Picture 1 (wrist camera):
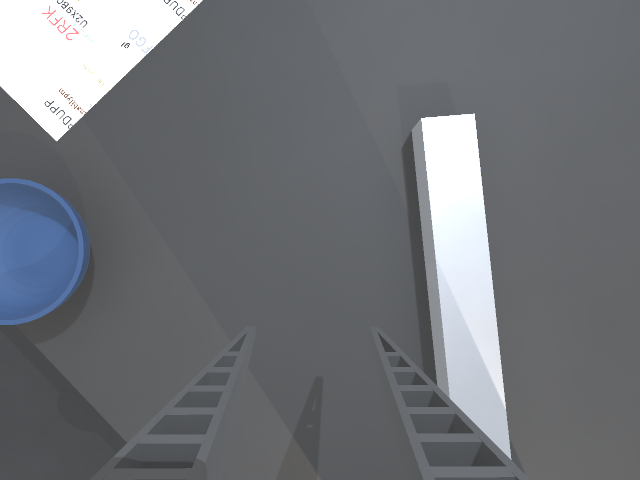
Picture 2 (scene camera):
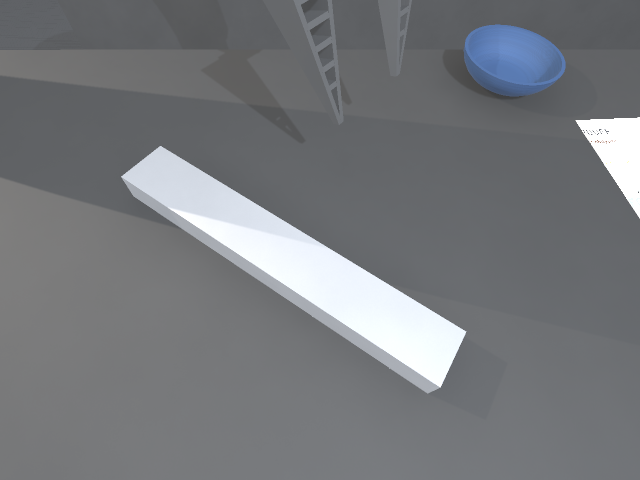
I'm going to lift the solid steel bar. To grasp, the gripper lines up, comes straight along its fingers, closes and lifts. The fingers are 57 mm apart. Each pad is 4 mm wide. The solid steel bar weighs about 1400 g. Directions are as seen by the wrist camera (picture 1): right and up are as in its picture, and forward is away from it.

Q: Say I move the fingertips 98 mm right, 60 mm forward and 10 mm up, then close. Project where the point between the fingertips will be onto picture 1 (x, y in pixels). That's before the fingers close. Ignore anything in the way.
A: [458, 291]

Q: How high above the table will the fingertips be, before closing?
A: 10 mm

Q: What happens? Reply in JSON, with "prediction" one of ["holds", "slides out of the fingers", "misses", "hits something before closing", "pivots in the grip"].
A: {"prediction": "holds"}
